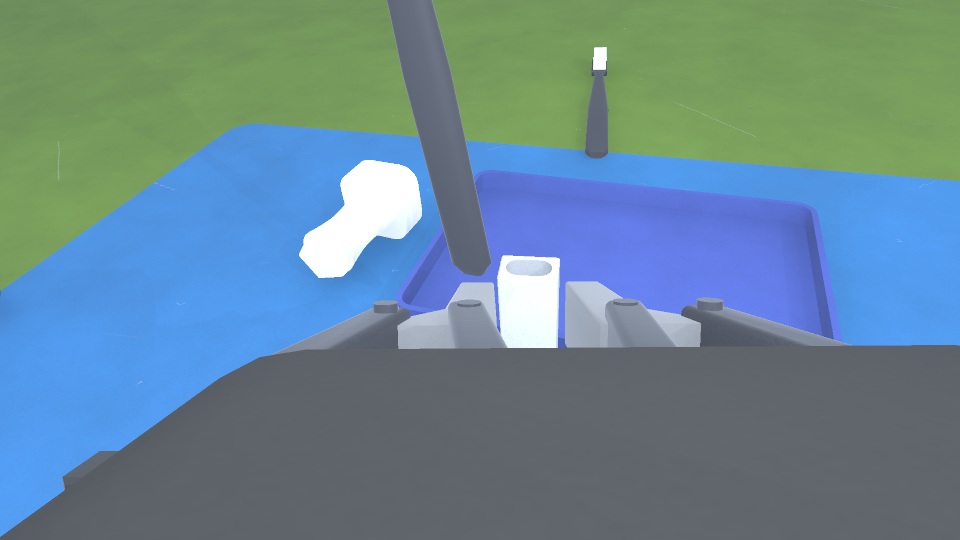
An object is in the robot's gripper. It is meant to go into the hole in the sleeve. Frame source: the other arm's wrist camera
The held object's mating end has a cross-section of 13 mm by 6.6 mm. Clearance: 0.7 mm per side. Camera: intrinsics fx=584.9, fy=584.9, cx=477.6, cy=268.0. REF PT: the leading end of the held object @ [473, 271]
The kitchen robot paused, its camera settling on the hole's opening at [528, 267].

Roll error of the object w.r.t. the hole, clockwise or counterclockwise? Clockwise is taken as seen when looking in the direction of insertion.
clockwise
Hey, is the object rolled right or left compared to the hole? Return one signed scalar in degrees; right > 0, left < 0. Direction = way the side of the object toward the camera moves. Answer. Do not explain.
-18
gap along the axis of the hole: 1 mm
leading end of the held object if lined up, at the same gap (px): [528, 264]
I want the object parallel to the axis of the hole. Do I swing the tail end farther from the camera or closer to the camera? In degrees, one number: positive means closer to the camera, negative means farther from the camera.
1
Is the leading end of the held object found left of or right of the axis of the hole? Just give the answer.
left
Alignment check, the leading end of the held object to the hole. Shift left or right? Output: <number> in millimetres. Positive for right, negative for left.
17
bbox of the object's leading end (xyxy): [462, 266, 485, 276]
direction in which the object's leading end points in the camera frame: [0.18, 0.78, 0.59]
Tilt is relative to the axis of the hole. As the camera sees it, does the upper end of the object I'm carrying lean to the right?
No
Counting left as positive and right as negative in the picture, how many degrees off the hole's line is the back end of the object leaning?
7°
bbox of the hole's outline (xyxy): [506, 259, 551, 276]
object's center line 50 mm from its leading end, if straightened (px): [459, 118]
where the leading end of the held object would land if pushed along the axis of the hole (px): [474, 274]
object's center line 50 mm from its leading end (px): [437, 119]
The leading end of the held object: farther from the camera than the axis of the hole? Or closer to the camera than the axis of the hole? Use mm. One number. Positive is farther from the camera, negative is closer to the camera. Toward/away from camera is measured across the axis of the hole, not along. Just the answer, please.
-2
